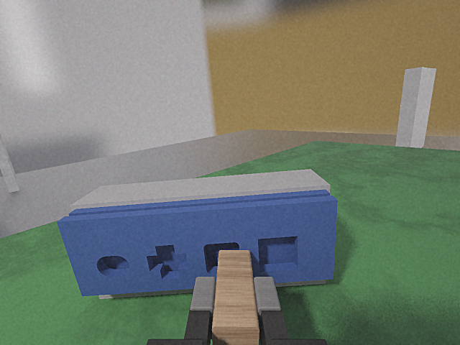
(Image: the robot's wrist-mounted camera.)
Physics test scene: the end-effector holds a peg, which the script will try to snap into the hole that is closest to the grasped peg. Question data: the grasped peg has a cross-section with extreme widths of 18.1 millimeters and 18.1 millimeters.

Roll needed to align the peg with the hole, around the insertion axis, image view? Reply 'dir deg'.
ccw 5
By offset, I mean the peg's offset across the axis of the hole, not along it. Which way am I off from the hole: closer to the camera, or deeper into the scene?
Deeper into the scene.
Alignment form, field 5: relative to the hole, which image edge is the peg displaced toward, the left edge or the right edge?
Right edge
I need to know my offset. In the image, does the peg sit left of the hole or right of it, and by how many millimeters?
Right of it, 7 mm
